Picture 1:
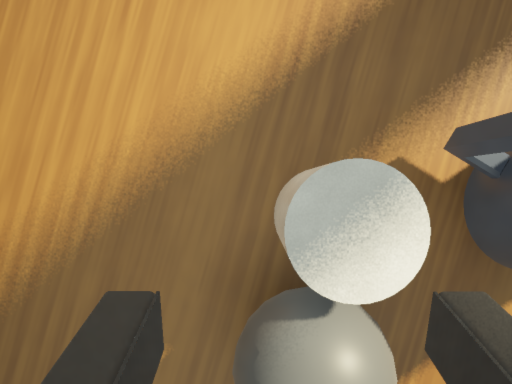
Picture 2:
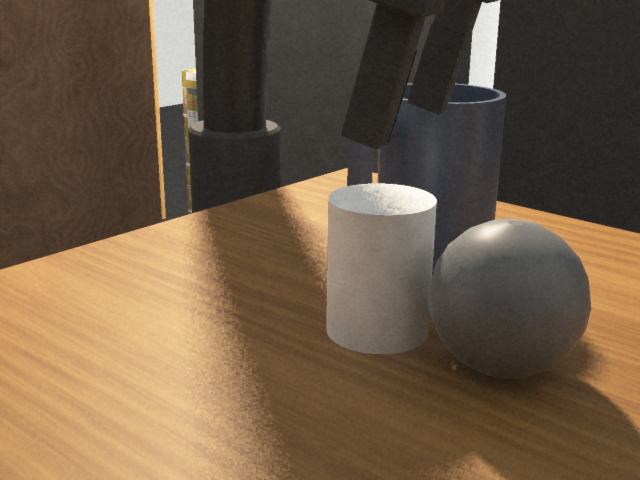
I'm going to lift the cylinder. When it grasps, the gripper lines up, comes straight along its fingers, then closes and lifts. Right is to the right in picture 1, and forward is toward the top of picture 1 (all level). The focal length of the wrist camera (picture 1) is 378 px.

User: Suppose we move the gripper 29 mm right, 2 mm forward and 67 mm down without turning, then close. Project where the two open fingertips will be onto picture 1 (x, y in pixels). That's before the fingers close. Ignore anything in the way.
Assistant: [270, 258] and [423, 258]

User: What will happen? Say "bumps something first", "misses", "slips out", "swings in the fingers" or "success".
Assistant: success

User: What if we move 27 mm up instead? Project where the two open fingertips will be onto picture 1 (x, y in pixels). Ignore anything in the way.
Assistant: [123, 378] and [501, 378]
